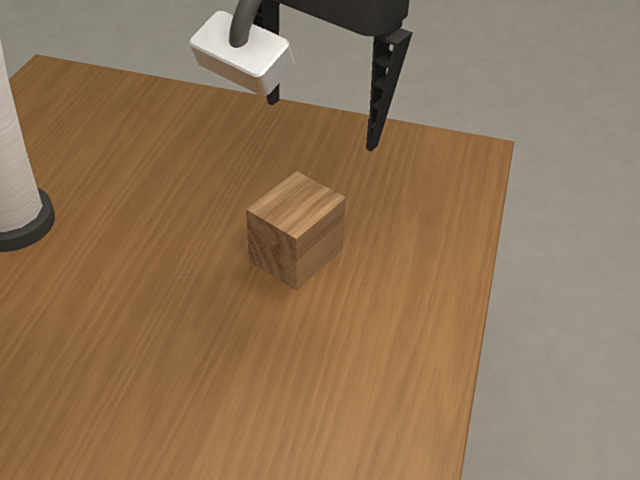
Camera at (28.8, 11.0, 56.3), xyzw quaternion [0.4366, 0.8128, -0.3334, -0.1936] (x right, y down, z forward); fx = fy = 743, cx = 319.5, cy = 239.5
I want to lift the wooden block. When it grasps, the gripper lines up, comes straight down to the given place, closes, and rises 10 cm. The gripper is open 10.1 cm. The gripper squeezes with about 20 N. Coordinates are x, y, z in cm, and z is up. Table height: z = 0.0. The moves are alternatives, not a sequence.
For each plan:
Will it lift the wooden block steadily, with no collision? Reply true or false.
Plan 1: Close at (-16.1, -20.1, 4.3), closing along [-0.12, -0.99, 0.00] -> true
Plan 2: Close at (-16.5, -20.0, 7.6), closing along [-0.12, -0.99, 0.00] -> false
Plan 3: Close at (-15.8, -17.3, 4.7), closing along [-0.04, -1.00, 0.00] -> false
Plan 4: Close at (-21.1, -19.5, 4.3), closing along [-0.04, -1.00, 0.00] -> false
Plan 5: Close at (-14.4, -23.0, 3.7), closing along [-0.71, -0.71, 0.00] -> false
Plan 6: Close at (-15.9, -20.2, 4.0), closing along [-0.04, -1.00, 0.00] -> true
